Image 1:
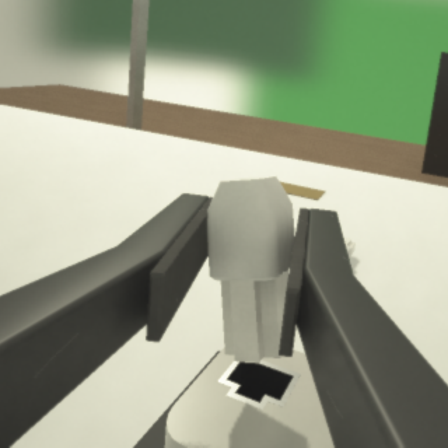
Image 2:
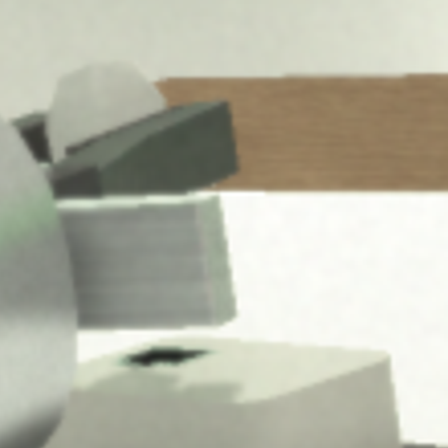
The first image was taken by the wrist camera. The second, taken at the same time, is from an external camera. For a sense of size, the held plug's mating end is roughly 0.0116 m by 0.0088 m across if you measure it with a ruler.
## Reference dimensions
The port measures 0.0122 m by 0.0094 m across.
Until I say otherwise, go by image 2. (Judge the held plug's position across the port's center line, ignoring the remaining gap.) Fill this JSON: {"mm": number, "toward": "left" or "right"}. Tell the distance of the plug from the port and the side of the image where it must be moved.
{"mm": 2.4, "toward": "right"}
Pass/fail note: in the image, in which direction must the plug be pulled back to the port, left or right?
Right
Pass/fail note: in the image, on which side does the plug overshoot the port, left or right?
Left
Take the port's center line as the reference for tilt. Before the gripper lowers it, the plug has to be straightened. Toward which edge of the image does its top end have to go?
Right
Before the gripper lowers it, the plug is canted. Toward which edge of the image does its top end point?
Left
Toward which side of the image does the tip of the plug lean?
Right
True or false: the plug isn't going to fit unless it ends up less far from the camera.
False
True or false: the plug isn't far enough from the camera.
True
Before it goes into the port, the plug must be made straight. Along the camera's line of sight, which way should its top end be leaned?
Toward the camera
